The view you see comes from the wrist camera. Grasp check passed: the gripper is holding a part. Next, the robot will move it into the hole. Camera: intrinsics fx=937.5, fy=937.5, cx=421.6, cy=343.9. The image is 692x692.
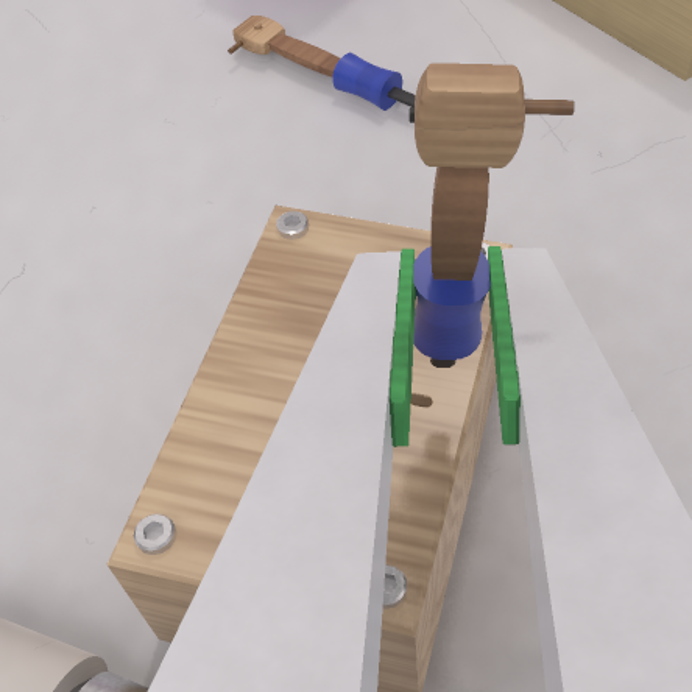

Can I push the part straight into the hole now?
Not yet. Tilt the part's upper end 2.4° to the left and 8.5° further from the camera, pivoting on its tip. Turn it 13.5° clockwise, as seen from its upper end. Move the part 3.8 mm to the left. Then push it straight in.

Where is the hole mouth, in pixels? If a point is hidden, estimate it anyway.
(418, 400)

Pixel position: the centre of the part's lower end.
(442, 364)

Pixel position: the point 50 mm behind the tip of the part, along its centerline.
(466, 144)

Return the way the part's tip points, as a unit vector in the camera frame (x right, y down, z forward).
[-0.03, 0.47, 0.88]

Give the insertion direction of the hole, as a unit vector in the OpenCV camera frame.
[0.02, 0.60, 0.80]

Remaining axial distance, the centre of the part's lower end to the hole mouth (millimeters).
10.4 mm

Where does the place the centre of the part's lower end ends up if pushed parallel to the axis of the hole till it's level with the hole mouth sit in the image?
(442, 402)
